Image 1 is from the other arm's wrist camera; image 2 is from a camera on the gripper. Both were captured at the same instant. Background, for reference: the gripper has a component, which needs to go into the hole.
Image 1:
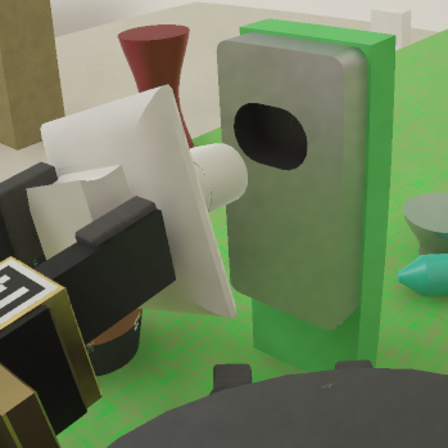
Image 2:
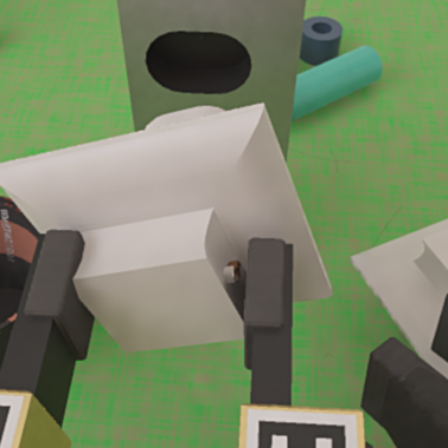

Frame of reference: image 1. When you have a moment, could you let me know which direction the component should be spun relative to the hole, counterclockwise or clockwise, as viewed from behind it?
Clockwise
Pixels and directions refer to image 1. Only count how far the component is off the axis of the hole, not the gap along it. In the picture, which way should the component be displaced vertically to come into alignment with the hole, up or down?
Up
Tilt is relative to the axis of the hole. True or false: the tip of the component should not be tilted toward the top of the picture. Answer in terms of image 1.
False
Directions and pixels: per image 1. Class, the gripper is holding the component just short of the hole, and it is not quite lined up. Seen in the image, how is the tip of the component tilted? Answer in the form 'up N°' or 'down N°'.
down 3°
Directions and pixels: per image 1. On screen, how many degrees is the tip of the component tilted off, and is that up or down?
3°, down
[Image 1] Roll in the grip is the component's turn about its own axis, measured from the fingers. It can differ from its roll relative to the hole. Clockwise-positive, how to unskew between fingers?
+18°
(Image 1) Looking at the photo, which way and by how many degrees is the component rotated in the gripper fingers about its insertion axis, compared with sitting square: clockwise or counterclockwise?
counterclockwise, 18°
